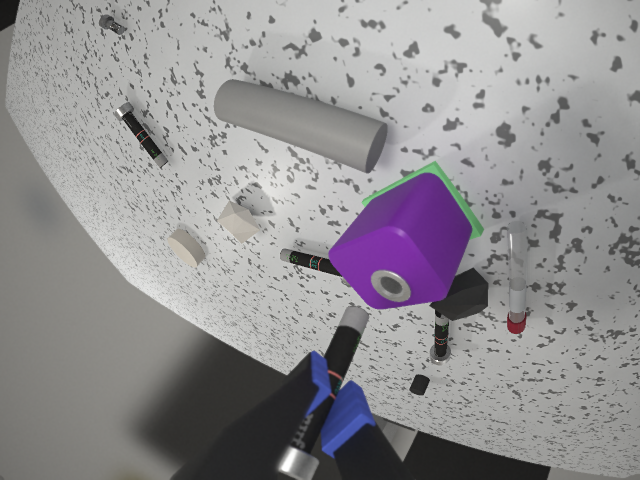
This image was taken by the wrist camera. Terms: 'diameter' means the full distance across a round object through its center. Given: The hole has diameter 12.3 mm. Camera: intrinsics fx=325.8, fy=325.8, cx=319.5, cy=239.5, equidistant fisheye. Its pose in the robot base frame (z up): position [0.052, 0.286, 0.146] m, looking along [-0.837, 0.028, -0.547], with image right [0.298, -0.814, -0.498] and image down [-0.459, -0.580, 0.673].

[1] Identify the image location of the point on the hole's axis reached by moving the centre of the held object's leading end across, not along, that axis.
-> [367, 323]

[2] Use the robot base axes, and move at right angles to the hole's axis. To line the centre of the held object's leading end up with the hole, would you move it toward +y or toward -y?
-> -y

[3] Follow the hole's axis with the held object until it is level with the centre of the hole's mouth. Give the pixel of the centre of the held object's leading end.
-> [380, 278]

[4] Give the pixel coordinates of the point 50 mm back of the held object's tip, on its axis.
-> [313, 412]

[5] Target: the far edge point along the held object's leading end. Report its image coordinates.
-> [354, 319]

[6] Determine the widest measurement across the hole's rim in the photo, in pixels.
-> 24 px

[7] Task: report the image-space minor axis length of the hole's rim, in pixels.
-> 14 px

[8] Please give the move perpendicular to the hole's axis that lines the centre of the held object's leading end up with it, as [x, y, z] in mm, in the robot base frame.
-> [-0.7, -6.6, 0.5]

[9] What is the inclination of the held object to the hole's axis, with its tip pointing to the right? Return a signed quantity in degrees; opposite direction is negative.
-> -9

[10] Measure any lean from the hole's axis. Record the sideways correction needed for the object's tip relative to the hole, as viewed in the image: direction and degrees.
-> Right, 9°

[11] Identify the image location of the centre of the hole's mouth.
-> [390, 287]

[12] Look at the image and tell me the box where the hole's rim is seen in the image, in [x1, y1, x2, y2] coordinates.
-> [379, 278, 401, 295]

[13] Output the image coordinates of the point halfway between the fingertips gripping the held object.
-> [322, 386]

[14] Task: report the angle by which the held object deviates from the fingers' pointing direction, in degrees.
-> 50 deg

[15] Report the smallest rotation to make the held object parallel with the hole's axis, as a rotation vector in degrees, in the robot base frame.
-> [-8, -7, 1]

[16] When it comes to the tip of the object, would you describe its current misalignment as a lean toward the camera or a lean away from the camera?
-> Away

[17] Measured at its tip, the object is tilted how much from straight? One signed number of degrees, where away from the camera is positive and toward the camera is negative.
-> +5°

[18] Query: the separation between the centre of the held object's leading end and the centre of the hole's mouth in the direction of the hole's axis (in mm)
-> 23.6 mm

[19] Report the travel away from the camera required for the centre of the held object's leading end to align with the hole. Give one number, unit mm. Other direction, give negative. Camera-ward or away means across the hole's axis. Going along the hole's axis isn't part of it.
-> 2.0
